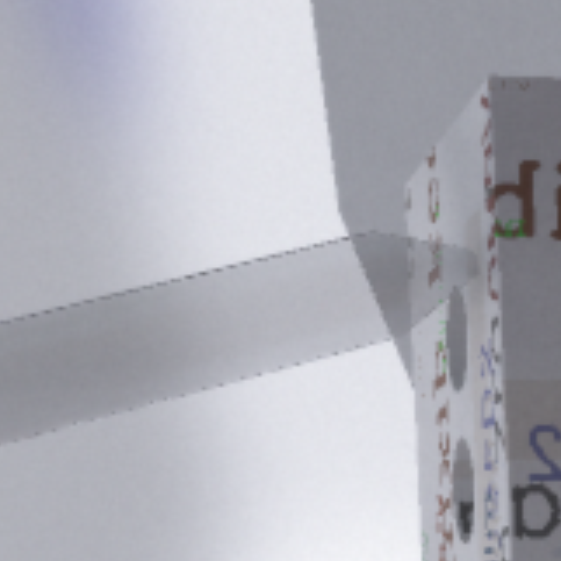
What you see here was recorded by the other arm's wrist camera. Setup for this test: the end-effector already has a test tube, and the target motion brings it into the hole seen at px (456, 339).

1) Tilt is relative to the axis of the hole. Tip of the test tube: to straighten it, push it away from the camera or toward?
Toward
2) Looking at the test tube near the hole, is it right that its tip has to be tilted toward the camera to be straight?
Yes
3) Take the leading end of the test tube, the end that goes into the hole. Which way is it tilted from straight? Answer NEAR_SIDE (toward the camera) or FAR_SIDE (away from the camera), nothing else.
FAR_SIDE
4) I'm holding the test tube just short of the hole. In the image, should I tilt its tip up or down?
Down
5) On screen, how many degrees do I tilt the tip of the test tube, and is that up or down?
14°, down
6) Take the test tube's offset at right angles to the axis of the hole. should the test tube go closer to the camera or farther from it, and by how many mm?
farther from the camera, 10 mm
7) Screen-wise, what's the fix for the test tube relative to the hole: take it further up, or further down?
Take it further down on the screen.
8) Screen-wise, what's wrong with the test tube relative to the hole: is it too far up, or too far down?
It's too far up on the screen.
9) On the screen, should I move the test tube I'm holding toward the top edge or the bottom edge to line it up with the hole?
bottom
